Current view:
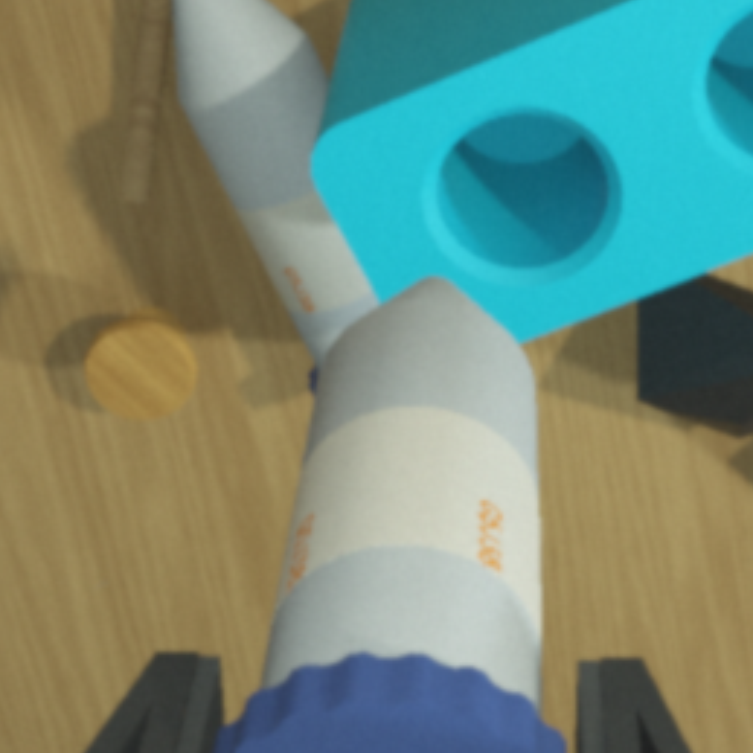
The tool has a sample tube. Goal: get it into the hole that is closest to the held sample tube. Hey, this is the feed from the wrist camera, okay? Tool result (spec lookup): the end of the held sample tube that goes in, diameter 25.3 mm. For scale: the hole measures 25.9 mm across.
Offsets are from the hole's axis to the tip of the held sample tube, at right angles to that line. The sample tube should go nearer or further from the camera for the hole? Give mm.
Further, 4.6 mm.
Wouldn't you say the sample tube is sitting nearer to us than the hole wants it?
Yes
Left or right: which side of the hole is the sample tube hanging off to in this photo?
left
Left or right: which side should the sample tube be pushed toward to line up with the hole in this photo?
right
